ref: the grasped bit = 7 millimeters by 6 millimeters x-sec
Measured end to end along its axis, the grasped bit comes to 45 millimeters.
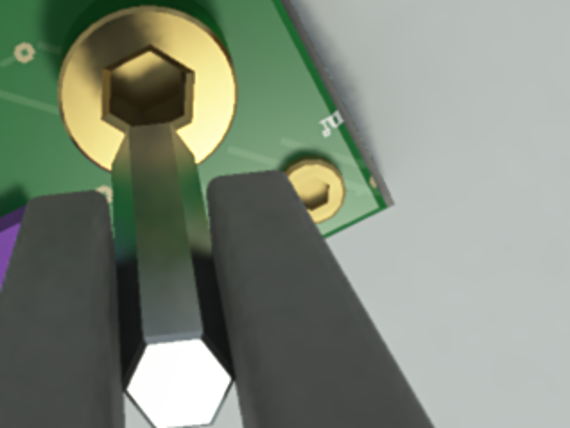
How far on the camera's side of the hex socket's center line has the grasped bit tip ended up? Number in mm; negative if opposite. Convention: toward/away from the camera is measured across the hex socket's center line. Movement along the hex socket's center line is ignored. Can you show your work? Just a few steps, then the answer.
Tip at [152, 158], hex socket at [147, 95]
Gap along the axis ≈ 9.4 mm
Pushed straight in, it lands at [149, 127]
Its miss has a component of 31.2 px further from the camera
Scale that way ≈ 11.06 px/mm
Offset = 31.2 / 11.06 = 2.8 mm
Answer: -2.8
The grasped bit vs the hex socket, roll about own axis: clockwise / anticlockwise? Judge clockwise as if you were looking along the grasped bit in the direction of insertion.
clockwise
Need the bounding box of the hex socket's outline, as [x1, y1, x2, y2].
[109, 55, 186, 135]
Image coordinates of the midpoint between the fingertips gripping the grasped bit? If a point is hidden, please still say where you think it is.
[161, 231]
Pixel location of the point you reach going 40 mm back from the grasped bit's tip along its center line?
[174, 348]
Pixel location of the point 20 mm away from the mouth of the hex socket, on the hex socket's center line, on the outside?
[156, 163]
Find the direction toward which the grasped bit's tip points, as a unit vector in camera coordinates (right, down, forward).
[0.02, -0.25, 0.97]
